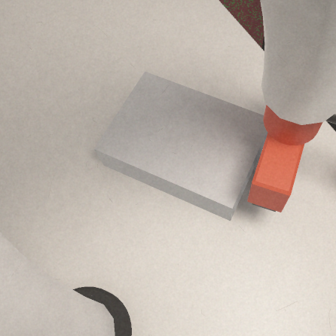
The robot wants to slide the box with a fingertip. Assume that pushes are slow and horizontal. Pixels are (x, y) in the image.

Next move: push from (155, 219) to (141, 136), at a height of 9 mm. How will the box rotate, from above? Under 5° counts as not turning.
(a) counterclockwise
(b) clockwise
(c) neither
b
